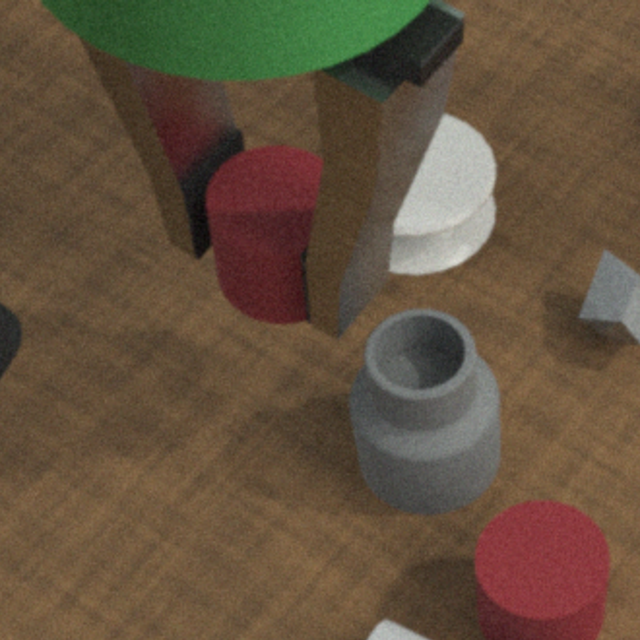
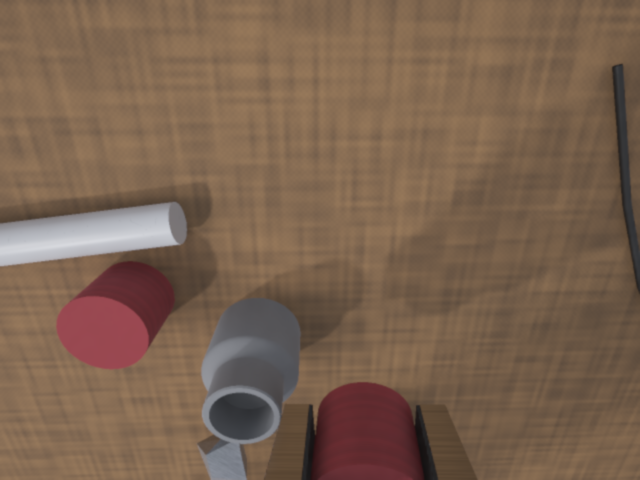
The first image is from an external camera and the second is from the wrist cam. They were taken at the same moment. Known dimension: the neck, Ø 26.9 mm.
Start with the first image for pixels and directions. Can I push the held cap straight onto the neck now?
Not yet. Swing the held cap's tail end 5° to the left and 5° away from the viewer, pivoting on its leading end. Move the held cap 29.7 mm to the right and 29.2 mm toward the viewer. Then guide it straight on.
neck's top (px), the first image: [419, 352]
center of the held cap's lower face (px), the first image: [282, 271]
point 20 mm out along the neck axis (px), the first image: [414, 299]
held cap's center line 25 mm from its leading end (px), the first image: [277, 207]
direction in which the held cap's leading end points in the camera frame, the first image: [-0.10, 0.44, 0.89]
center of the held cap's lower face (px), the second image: [364, 417]
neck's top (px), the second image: [241, 417]
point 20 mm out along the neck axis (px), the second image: [229, 475]
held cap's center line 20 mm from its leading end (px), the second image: [366, 476]
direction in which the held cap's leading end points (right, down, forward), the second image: [0.08, -0.38, 0.92]
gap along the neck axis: 1.9 mm
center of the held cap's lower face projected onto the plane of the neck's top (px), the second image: [363, 412]
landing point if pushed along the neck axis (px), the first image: [283, 276]
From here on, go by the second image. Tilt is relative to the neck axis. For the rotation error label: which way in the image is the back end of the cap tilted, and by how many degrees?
Left, 6°
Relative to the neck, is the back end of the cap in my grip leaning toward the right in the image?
No
